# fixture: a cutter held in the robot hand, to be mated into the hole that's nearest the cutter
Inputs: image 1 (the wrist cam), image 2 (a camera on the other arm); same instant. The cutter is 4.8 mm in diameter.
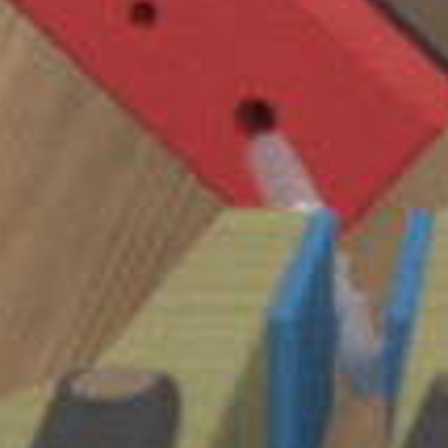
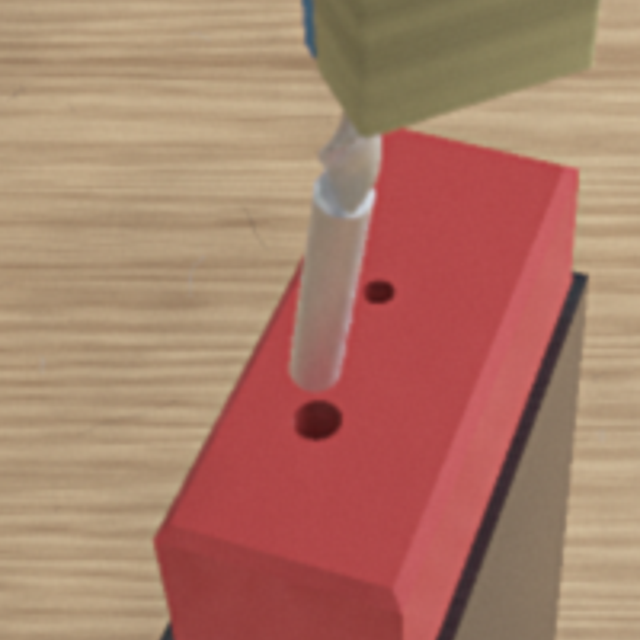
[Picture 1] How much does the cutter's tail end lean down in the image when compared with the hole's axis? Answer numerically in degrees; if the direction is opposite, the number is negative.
-2
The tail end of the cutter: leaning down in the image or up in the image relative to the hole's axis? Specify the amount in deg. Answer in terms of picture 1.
2° up
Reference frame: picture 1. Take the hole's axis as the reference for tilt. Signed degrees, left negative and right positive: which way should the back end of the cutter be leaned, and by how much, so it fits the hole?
-15°
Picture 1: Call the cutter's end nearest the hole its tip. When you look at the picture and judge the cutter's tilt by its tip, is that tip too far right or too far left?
The tip is too far left.
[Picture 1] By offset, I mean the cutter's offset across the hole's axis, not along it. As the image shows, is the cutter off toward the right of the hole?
Yes
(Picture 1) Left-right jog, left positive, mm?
3.5 mm
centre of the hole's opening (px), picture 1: (254, 119)
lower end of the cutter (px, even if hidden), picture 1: (268, 154)
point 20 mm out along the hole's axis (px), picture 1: (224, 163)
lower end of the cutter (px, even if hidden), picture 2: (314, 371)
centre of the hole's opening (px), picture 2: (317, 420)
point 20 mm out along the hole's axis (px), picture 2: (305, 289)
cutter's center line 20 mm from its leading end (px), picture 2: (331, 268)
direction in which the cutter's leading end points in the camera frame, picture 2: [-0.13, 0.49, 0.86]
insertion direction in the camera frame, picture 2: [0.01, 0.68, 0.73]
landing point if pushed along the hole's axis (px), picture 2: (321, 449)
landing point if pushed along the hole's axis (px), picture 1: (284, 127)
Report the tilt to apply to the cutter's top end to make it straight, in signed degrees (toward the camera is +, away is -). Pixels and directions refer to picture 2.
-14°
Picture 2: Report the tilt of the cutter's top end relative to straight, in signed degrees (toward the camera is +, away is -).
+14°
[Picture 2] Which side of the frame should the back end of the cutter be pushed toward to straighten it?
Left
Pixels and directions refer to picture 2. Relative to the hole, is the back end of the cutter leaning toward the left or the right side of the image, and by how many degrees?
Toward the right side, 6 degrees
